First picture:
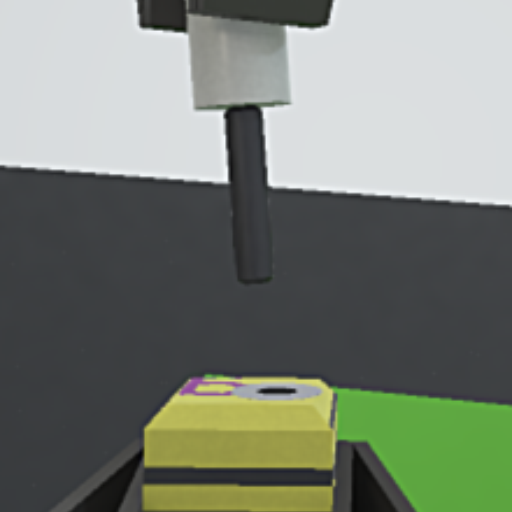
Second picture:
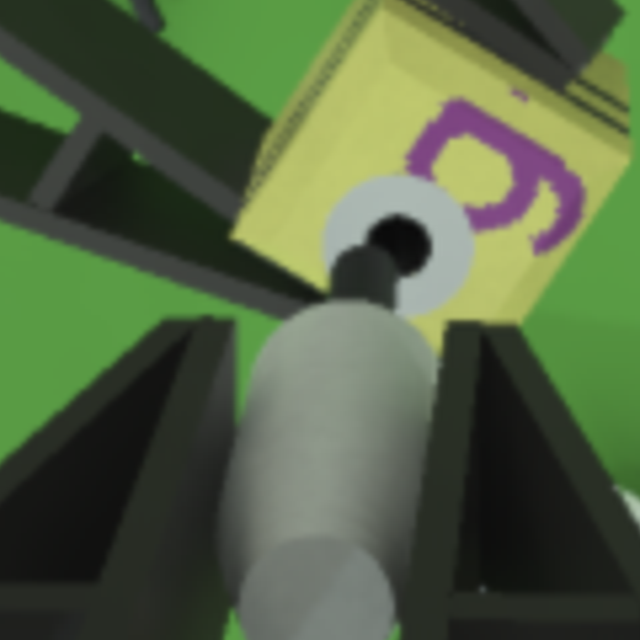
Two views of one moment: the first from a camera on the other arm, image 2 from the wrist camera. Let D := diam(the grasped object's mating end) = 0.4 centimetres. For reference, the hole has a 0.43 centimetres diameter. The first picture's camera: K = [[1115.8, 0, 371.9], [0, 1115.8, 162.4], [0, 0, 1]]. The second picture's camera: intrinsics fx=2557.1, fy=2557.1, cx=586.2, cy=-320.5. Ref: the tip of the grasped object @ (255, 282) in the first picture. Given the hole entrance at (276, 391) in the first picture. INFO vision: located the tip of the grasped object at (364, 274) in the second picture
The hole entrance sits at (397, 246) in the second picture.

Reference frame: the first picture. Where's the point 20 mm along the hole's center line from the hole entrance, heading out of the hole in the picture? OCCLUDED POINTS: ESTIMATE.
(279, 198)
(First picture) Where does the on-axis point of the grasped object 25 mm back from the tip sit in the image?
(238, 37)
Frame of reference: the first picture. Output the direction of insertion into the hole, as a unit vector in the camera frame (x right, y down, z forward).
[-0.01, 1.00, -0.02]
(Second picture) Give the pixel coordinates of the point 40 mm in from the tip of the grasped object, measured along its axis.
(317, 598)
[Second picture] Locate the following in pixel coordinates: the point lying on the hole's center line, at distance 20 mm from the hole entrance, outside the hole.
(372, 394)
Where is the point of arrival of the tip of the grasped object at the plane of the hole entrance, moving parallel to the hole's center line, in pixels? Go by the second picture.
(380, 198)
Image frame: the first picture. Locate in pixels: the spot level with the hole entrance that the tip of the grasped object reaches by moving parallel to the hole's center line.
(254, 396)
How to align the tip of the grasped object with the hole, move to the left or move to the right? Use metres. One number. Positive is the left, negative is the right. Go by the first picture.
-0.0023
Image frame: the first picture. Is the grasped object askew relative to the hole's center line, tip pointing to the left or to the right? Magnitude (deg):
Right, 5°
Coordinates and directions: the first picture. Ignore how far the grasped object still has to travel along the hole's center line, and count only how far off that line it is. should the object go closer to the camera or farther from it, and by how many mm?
farther from the camera, 2.4 mm
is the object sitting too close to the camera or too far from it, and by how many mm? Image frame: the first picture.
too close to the camera, 2.4 mm
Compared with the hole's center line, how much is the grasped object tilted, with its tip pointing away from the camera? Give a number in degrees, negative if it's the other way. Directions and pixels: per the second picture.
5
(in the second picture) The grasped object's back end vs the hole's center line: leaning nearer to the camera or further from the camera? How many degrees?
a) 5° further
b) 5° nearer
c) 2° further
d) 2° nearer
b
